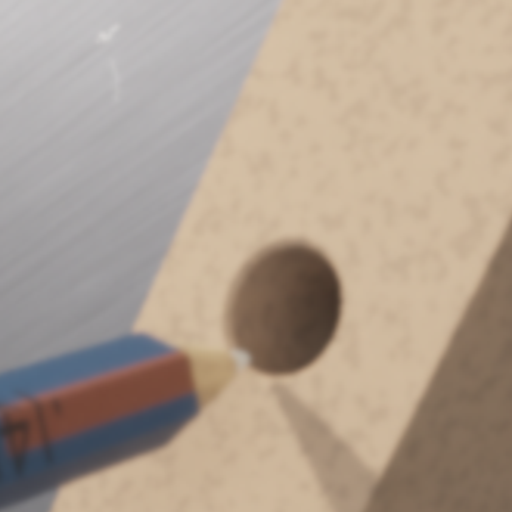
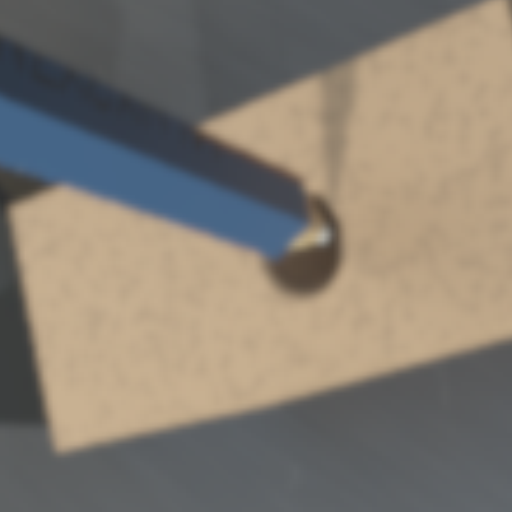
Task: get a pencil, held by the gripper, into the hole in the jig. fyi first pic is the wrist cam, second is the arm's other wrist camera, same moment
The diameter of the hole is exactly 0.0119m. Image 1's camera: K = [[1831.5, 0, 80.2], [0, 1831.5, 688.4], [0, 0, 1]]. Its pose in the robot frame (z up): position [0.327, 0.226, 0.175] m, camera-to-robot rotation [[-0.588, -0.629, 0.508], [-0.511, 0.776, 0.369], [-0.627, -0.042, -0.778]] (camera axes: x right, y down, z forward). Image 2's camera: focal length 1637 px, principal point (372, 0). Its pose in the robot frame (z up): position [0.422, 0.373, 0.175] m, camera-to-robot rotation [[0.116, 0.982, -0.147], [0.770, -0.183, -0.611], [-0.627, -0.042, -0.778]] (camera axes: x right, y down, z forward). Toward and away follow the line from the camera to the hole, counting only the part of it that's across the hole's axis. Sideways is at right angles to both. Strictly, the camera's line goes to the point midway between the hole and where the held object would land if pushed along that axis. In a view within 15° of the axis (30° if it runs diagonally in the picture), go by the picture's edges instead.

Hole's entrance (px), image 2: (298, 241)
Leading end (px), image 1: (245, 358)
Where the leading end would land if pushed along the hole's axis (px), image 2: (333, 233)
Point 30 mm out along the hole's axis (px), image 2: (92, 264)
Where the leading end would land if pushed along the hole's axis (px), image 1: (254, 361)
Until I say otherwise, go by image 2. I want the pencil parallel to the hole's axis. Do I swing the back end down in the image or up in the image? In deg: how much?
Down, 12°
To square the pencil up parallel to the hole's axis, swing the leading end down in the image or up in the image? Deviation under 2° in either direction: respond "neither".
Up
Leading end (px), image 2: (324, 234)
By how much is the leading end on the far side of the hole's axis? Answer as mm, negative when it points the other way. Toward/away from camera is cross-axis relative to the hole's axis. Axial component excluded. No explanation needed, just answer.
-5.1
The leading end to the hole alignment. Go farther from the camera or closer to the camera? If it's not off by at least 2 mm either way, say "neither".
Farther
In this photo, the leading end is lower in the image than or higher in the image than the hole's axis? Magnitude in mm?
Higher, 0.6 mm
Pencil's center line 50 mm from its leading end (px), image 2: (75, 132)
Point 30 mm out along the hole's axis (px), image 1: (70, 230)
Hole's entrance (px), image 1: (282, 310)
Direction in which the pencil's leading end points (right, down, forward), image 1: [0.62, -0.32, 0.72]
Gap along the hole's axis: 1.5 mm
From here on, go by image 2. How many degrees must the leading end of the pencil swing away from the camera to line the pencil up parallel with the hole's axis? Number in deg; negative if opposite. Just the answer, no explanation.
-18
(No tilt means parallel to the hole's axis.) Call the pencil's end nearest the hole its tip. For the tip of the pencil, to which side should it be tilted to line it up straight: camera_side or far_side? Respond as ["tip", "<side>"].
["tip", "camera_side"]
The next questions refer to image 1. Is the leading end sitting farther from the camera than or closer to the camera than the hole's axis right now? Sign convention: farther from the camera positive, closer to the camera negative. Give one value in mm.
1.0
